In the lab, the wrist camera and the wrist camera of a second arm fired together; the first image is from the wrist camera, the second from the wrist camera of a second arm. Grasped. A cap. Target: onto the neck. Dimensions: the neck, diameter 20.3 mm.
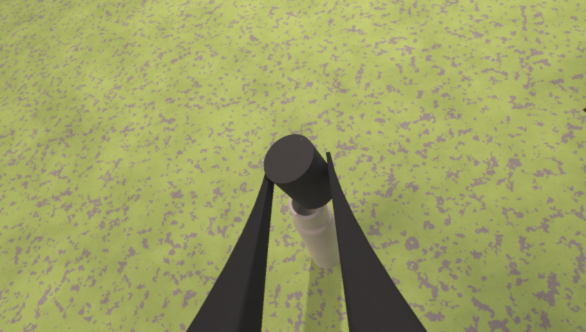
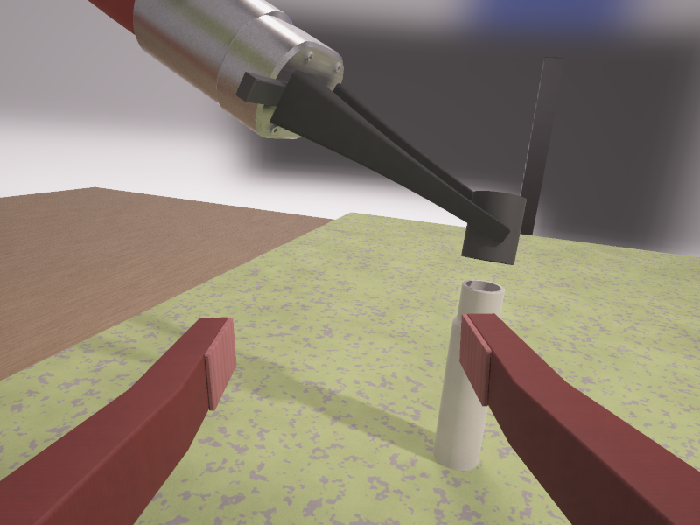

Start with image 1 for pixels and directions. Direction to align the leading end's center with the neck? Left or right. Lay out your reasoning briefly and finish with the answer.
Leading end at (314, 186), neck at (306, 201)
Gap along the axis ≈ 14.3 mm
Pushed straight on, it lands at (318, 199)
Its miss has a component of 12.1 px right
Scale that way ≈ 1.85 px/mm
Offset = 12.1 / 1.85 = 6.5 mm
Answer: Left
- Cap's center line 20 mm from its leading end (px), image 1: (298, 168)
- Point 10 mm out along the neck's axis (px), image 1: (303, 193)
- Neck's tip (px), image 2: (483, 285)
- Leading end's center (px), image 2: (487, 260)
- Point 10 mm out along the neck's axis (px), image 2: (486, 266)
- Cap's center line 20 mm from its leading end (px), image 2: (495, 218)
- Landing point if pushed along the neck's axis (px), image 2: (482, 289)
